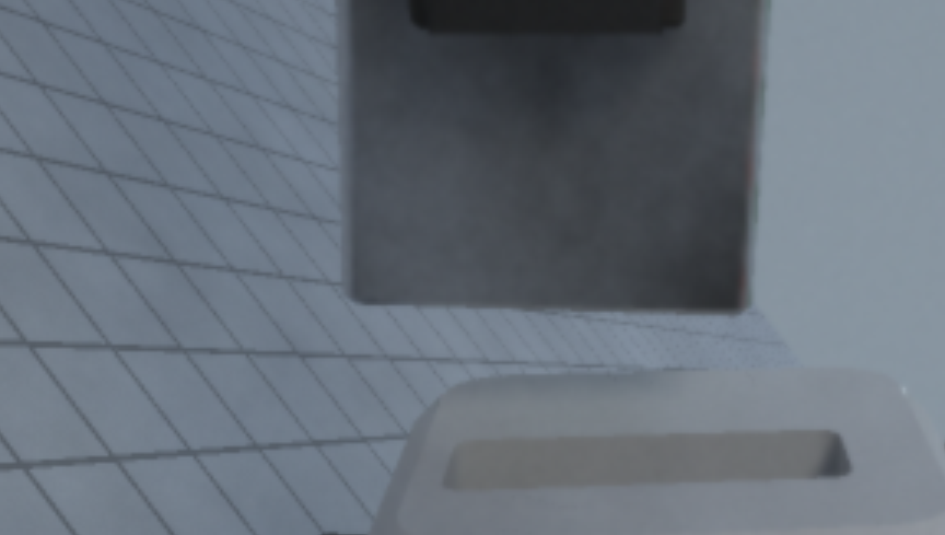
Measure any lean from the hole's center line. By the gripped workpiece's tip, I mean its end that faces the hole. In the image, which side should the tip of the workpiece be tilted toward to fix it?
Right

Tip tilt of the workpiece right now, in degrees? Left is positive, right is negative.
+2.7°

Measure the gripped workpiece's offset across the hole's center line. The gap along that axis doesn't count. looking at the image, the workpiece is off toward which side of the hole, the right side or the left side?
the left side

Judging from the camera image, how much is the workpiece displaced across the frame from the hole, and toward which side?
6.7 mm toward the left

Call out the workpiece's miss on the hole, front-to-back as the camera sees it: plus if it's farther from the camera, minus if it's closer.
+2.7 mm

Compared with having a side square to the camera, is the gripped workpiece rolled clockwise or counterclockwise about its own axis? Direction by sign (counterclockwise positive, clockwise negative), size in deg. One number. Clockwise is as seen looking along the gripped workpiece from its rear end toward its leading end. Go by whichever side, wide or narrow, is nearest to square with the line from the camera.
-2.3

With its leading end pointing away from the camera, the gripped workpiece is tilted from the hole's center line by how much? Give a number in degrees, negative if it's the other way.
6.6

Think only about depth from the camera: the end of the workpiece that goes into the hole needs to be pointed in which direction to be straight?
Toward the camera
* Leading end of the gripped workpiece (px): [554, 288]
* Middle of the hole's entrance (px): [651, 458]
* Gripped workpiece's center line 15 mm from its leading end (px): [558, 86]
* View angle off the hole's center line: 70.8°
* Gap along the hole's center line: 12.4 mm
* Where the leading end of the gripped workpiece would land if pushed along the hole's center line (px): [559, 450]
